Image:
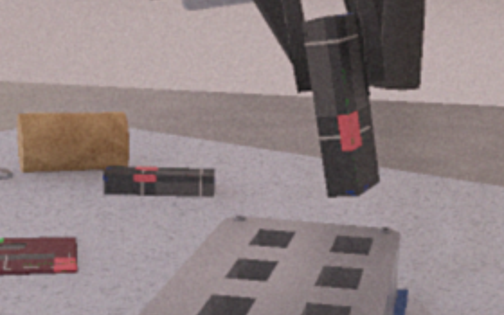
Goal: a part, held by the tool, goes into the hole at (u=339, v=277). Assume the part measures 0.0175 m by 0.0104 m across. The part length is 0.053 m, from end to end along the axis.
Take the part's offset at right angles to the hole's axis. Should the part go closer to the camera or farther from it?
Closer
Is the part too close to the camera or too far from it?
Too far
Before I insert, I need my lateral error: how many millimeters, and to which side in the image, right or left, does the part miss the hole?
2.9 mm, right
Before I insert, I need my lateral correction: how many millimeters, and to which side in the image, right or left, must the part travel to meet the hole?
2.9 mm, left
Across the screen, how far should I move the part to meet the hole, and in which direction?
2.9 mm to the left
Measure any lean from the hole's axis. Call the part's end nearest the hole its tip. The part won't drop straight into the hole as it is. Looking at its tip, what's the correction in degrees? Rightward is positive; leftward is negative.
-10.7°
